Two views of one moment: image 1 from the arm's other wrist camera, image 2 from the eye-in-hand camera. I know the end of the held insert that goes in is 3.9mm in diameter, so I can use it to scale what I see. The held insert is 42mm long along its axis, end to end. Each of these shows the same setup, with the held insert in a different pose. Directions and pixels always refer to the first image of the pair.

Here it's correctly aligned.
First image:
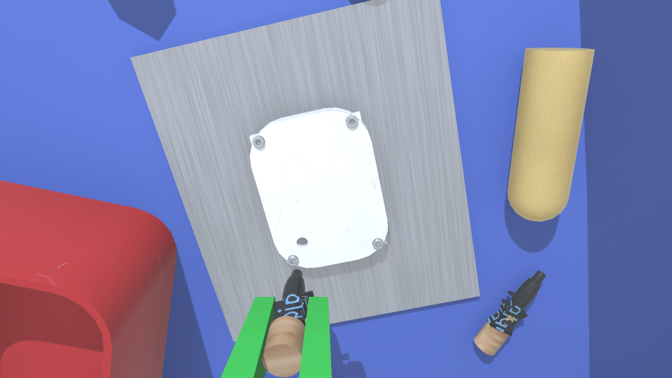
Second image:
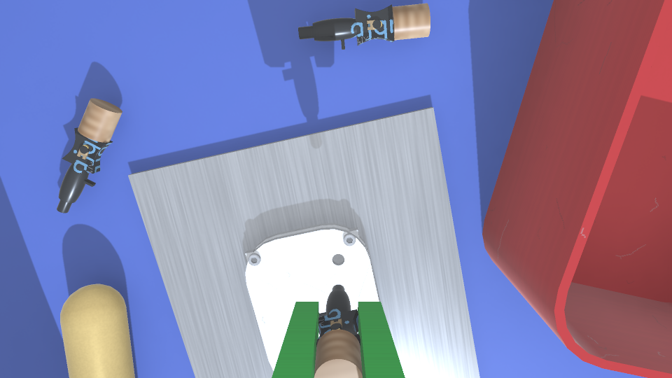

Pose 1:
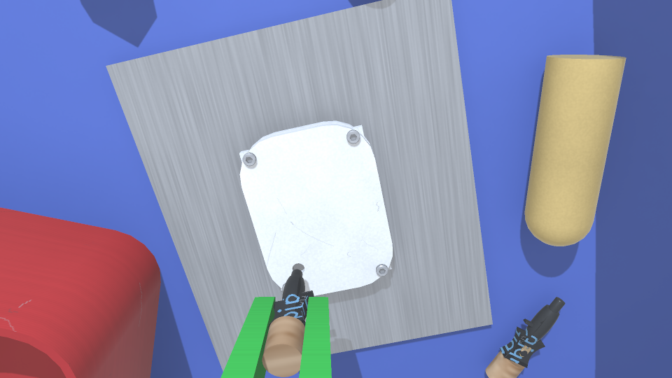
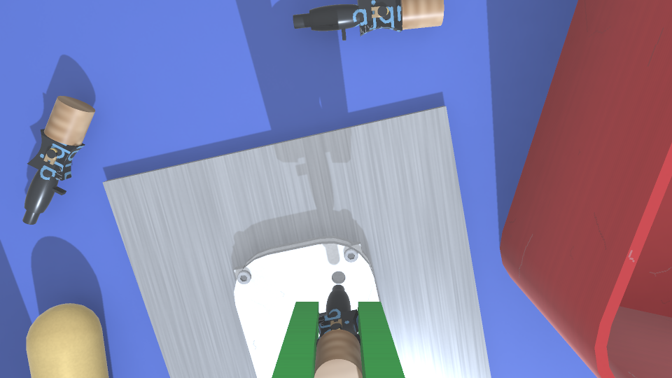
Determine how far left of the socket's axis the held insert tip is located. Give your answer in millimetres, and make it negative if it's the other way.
0.2
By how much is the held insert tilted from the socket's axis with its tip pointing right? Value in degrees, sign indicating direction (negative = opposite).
0
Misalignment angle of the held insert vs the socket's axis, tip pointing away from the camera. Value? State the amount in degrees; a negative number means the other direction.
0
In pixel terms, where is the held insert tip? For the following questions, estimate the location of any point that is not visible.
(297, 273)
